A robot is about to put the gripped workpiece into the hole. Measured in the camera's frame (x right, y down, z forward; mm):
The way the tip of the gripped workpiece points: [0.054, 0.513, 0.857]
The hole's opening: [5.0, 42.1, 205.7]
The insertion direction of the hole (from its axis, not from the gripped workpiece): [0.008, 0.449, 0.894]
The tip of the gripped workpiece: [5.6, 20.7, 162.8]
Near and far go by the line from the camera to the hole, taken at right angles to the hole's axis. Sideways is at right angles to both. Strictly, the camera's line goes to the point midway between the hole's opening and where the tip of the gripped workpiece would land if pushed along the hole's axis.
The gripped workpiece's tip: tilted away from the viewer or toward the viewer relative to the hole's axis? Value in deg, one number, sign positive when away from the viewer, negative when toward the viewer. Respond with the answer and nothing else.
-4.1
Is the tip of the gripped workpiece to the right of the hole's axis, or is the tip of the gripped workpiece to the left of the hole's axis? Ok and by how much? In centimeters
Right, 0.1 cm
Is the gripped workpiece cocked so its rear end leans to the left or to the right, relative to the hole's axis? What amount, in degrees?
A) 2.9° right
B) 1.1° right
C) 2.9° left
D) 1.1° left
C
